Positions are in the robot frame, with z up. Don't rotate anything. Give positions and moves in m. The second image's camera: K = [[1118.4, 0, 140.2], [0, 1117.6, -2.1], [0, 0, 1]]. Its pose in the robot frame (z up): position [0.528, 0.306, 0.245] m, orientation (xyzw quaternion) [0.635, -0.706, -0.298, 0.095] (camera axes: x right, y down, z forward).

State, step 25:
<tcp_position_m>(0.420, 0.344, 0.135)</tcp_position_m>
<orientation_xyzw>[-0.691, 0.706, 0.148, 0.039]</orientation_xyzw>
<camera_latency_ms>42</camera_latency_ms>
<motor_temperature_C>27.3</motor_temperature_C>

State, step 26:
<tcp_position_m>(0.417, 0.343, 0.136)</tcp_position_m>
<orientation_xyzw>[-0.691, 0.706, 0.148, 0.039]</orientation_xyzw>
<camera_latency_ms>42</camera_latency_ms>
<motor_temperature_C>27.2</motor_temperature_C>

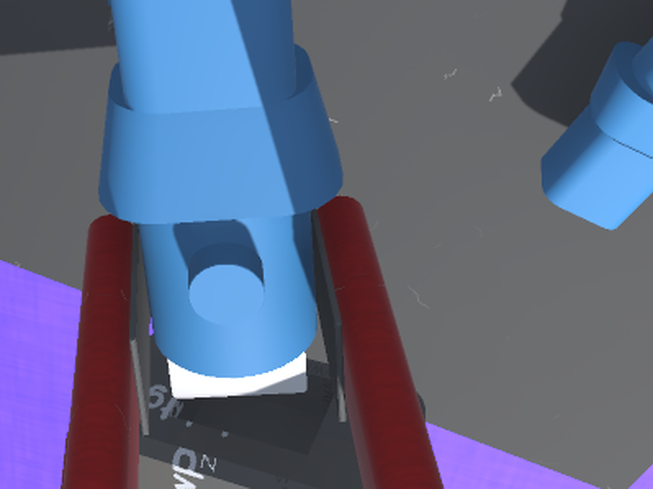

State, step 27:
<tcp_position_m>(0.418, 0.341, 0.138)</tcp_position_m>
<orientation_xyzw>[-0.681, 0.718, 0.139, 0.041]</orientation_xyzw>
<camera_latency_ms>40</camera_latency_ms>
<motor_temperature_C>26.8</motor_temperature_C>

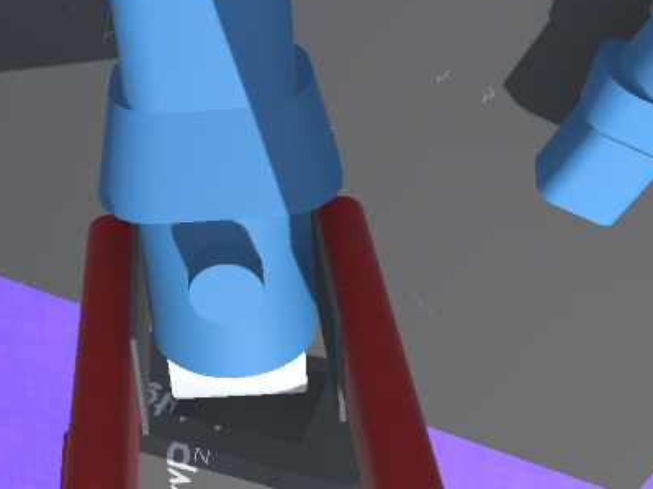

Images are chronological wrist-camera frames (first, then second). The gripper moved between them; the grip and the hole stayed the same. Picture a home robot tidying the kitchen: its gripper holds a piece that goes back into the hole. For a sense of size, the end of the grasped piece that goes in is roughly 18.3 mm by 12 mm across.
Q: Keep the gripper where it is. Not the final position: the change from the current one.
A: (0.000, 0.000, 0.000)
